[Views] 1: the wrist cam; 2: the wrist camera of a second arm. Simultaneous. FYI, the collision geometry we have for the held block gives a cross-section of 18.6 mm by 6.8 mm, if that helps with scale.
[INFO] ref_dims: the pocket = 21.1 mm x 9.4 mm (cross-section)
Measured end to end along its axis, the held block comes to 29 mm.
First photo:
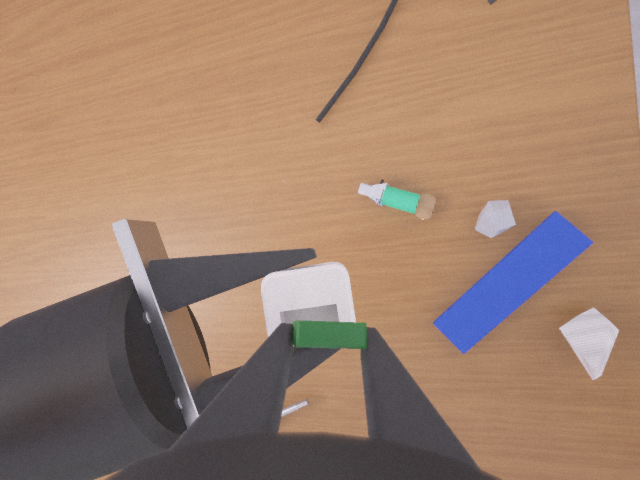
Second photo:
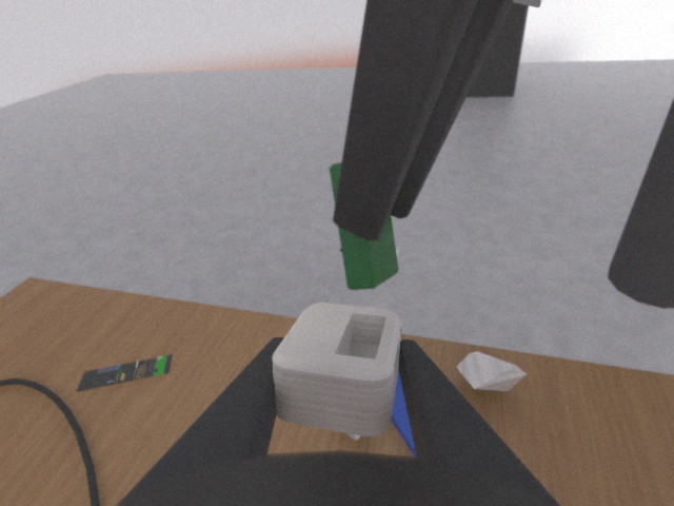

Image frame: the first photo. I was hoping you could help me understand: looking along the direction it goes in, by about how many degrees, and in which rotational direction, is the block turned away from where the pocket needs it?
10.8° clockwise
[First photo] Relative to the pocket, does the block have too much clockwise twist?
Yes.
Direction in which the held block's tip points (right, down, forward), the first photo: [-0.11, 0.22, 0.97]
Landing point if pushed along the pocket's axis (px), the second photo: (373, 327)
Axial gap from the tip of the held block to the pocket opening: 12.6 mm
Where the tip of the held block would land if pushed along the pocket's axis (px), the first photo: (320, 324)
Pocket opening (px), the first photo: (309, 320)
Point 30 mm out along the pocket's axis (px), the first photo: (303, 343)
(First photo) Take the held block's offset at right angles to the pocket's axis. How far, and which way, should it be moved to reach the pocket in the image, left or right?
4.1 mm left
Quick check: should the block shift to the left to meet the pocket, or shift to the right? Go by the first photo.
It should shift to the left.
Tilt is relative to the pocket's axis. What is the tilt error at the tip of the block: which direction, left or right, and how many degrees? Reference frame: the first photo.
Left, 8.6°
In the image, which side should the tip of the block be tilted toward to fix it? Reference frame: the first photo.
Right
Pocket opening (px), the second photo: (362, 333)
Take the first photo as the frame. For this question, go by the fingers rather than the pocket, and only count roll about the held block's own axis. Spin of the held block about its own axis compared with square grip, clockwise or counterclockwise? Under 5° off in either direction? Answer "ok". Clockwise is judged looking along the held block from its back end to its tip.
ok
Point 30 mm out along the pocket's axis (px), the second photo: (366, 215)
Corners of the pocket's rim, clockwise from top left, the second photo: (352, 312), (386, 316), (375, 359), (334, 353)
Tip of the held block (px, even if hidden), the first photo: (319, 333)
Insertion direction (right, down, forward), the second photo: [-0.01, 0.95, 0.31]
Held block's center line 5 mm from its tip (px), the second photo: (372, 261)
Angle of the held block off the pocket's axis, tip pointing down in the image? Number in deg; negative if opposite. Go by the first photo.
13.3
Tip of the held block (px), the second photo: (375, 281)
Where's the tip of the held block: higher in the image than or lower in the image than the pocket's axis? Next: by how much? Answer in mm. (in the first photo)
1.5 mm lower
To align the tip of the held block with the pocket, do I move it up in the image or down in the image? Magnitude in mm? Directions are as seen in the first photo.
1.5 mm up
